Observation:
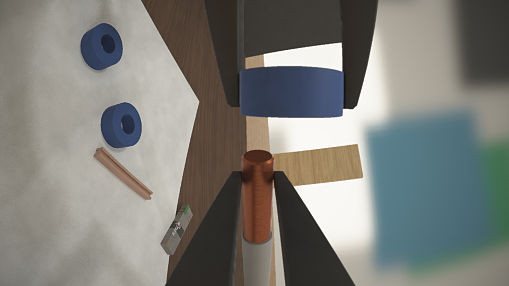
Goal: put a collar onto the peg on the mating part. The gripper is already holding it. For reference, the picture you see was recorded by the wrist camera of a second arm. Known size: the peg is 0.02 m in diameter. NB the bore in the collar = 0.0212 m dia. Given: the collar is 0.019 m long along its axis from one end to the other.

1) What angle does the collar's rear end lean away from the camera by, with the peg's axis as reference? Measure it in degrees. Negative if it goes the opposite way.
13

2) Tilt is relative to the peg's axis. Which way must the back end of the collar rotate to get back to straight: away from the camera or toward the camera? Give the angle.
Toward the camera, 13°

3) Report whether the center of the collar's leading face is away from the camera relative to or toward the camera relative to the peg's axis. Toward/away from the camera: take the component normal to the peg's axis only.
Toward

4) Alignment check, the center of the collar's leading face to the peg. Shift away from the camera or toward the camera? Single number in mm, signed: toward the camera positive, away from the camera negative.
-26.7
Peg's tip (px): [257, 155]
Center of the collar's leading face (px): [291, 114]
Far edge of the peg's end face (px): [258, 149]
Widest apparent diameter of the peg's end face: 29 px
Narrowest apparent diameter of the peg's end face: 13 px
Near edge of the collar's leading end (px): [295, 118]
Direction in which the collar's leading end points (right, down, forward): [0.01, 0.98, 0.19]
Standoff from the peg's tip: 34.6 mm
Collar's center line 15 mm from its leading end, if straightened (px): [292, 80]
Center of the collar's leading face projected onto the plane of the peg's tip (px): [287, 180]
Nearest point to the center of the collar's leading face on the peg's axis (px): [258, 99]
